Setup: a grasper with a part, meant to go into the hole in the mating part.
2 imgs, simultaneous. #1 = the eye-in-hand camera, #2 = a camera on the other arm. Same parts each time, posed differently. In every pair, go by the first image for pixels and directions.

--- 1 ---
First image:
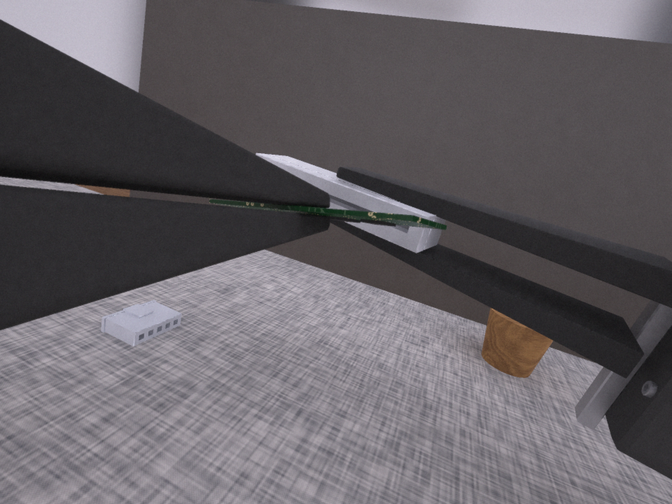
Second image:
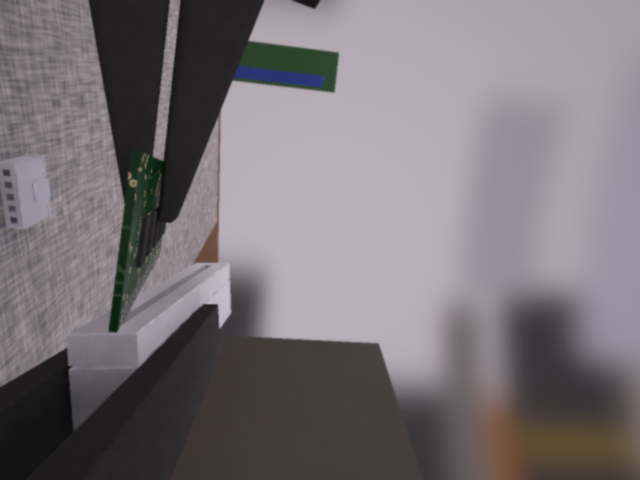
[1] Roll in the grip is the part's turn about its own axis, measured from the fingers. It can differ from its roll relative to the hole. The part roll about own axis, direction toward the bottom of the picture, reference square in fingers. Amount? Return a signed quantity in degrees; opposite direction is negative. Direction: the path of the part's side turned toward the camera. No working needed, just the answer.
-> +7

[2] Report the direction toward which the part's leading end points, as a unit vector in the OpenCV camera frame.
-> [0.53, 0.01, 0.85]

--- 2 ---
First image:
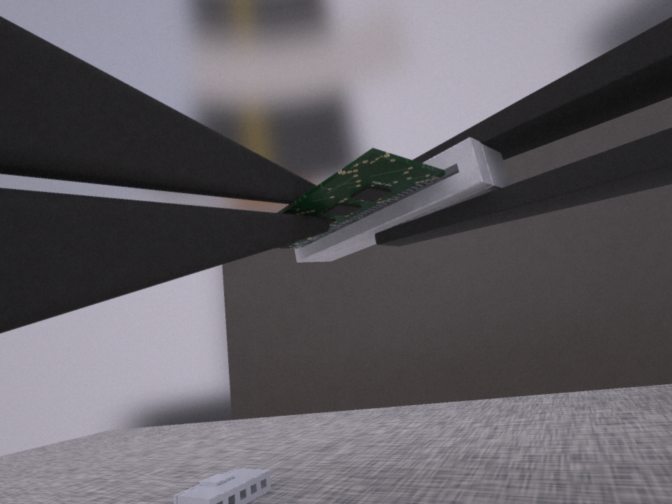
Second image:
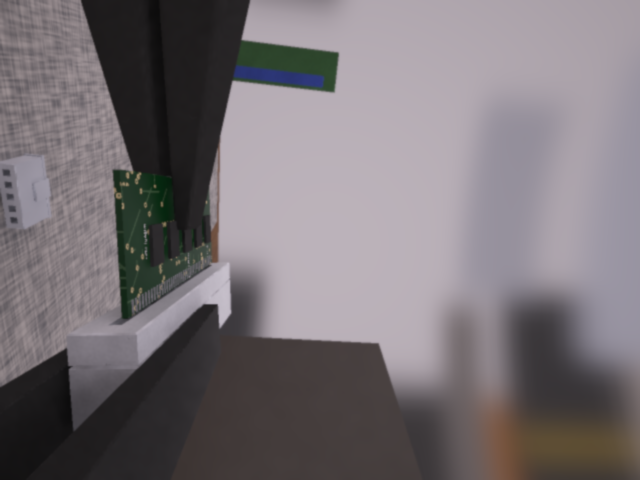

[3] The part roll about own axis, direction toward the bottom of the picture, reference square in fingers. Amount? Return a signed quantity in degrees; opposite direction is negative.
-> -17

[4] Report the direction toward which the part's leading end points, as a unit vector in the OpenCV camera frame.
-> [0.73, 0.00, 0.68]

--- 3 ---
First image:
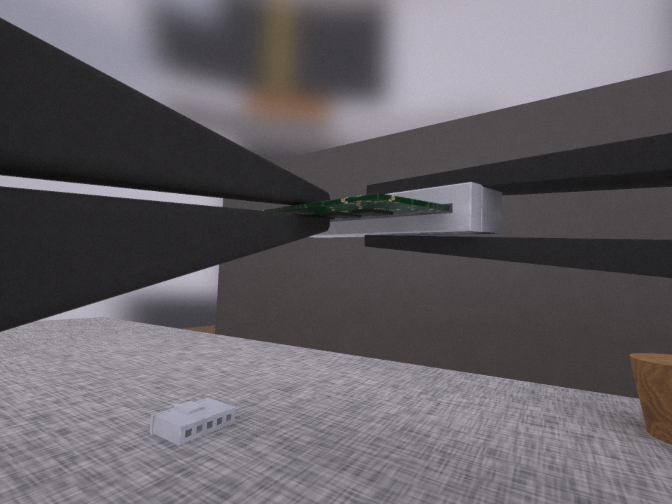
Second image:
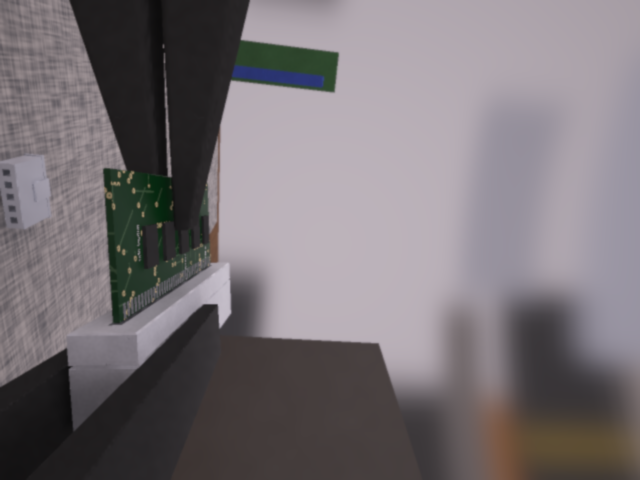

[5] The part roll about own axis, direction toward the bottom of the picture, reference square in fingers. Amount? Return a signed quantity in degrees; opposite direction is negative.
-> 0

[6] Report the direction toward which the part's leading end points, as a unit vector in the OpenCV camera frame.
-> [0.73, 0.00, 0.68]

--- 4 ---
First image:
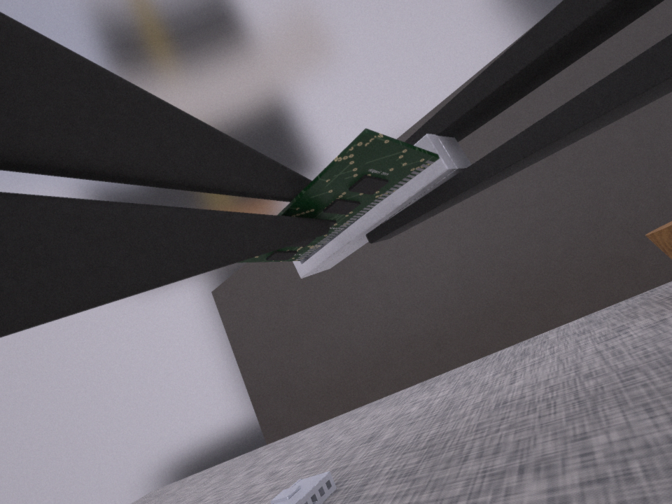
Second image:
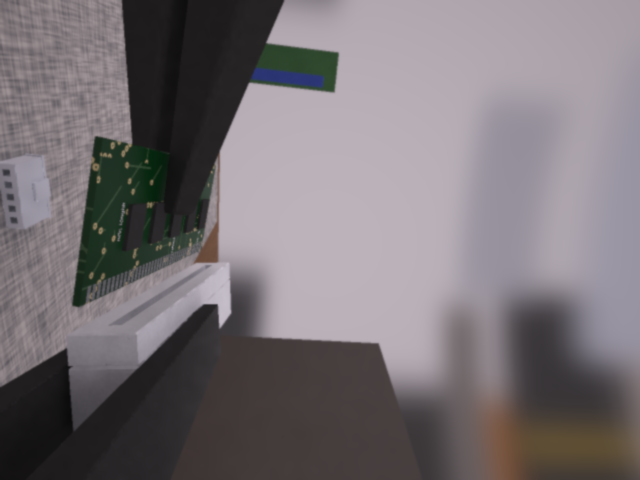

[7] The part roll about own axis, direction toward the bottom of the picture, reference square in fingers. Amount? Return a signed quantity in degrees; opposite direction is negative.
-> -26

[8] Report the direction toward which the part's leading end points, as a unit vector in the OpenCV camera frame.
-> [0.73, 0.00, 0.68]

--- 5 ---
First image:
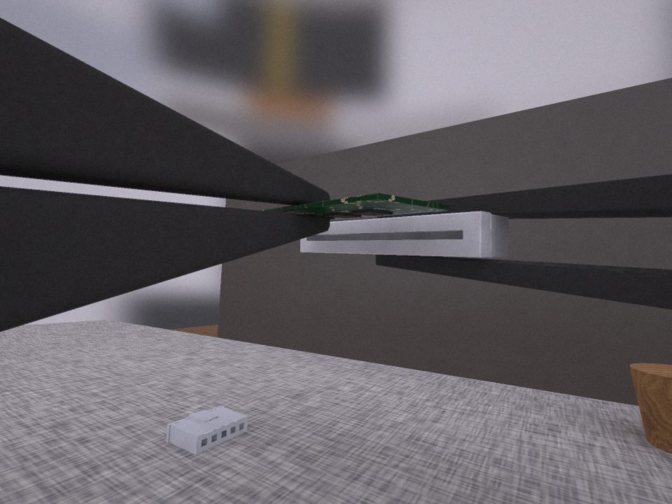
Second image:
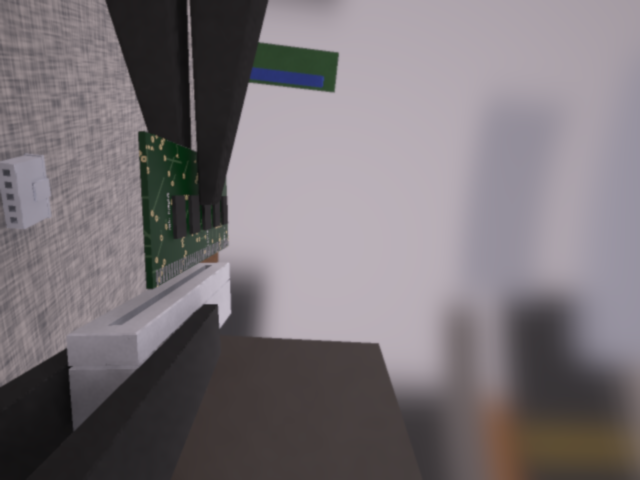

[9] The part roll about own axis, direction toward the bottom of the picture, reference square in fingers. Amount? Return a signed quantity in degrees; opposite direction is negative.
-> 0

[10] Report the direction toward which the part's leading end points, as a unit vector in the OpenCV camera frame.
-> [0.73, 0.00, 0.68]
